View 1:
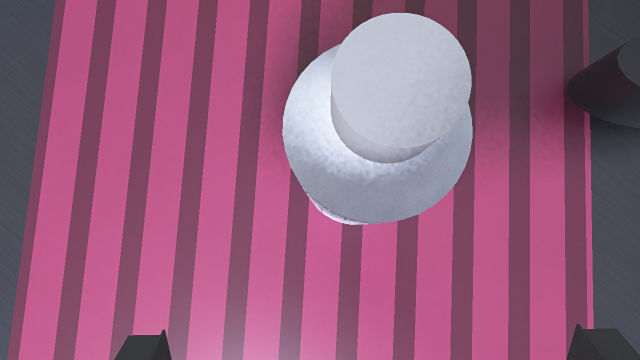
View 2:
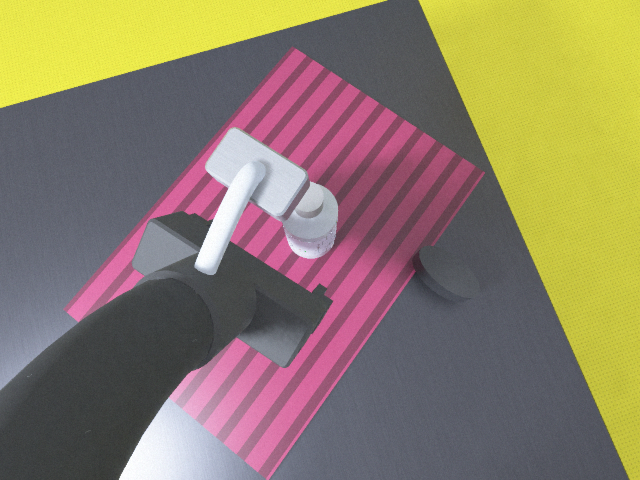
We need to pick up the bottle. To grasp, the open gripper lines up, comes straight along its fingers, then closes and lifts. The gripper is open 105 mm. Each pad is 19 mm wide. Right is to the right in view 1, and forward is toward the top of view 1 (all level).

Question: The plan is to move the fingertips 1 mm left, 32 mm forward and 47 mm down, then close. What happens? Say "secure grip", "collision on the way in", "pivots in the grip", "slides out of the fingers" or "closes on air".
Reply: slides out of the fingers

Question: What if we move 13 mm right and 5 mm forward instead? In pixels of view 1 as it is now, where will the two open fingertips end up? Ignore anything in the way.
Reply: (220, 337) and (616, 331)

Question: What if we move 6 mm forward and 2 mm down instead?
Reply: (174, 332) and (563, 326)

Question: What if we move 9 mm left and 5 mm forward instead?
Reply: (139, 338) and (533, 333)

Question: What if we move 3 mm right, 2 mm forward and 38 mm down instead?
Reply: (219, 317) and (515, 313)

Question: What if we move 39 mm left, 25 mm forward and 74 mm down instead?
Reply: (148, 249) and (381, 245)

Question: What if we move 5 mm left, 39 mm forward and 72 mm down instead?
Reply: (223, 216) and (457, 212)
